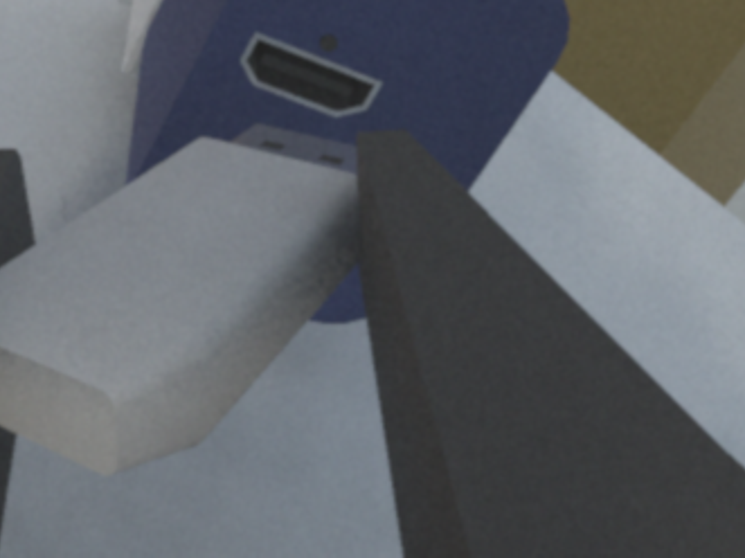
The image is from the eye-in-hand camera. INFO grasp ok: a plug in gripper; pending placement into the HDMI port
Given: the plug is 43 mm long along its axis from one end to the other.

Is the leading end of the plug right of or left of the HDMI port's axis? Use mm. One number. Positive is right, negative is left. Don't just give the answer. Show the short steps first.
Tip at (320, 158), HDMI port at (307, 79)
Gap along the axis ≈ 14.2 mm
Pushed straight in, it lands at (308, 77)
Its miss has a component of 1.1 px right
Scale that way ≈ 8.93 px/mm
Offset = 1.1 / 8.93 = 0.1 mm
So: 0.1

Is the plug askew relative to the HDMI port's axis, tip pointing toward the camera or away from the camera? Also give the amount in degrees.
away, 19 degrees

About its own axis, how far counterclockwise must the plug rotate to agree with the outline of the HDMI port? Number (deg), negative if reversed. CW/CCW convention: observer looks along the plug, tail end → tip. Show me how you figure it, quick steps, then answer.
Across its tip, its midline runs from (257, 143) to (387, 174)
Matched to the HDMI port, that would run from (265, 114) to (378, 205)
So it's rolled about 28° counterclockwise
So: -28

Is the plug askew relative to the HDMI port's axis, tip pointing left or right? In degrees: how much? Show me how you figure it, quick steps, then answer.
Tip at (320, 158)
30 mm back along its center line: (149, 304)
If it were straight, that would be at (360, 426)
The difference has a component of 192.6 px left
At about 13.69 px/mm, that's 192.6 / 13.69 = 14.1 mm
Its tail end leans asin(14.1 / 30) = 28° that way, so its tip points right
So: right, 28 degrees

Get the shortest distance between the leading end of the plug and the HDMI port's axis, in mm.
0.2 mm
